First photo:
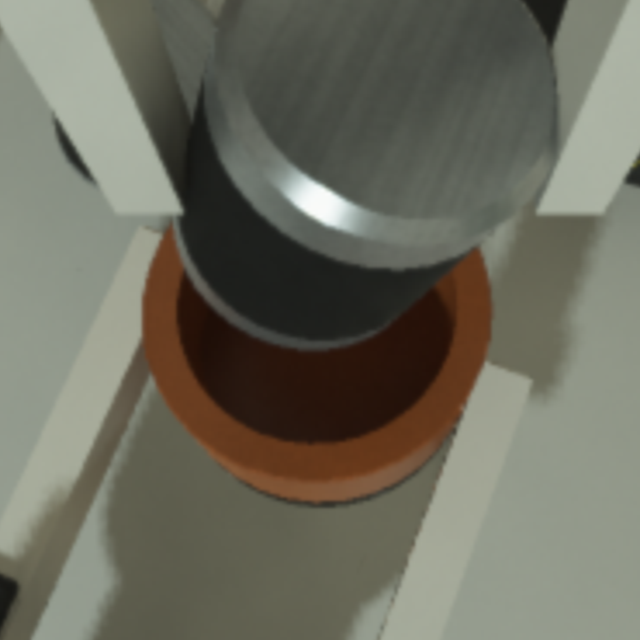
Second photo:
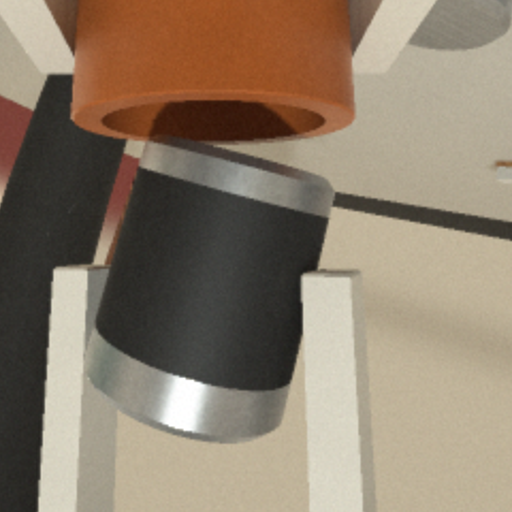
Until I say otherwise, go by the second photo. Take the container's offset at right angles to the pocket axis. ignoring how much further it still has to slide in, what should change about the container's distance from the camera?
make it closer
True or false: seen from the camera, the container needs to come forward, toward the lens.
True
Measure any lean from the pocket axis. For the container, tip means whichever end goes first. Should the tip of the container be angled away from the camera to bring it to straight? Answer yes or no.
yes
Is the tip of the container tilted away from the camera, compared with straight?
No
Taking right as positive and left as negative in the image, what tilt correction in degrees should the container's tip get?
-15°
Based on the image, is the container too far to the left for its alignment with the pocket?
No
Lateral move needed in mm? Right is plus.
-6 mm
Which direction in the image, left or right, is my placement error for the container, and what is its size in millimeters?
Right, 6 mm
